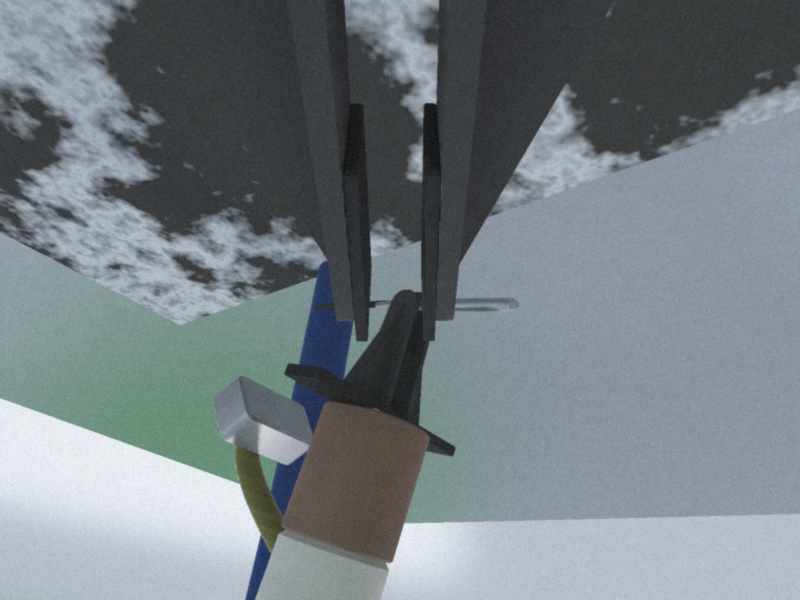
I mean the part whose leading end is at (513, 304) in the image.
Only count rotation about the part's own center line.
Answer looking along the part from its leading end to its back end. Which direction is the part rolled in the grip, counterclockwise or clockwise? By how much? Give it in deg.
Counterclockwise, 31°

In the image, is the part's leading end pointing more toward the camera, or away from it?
Toward
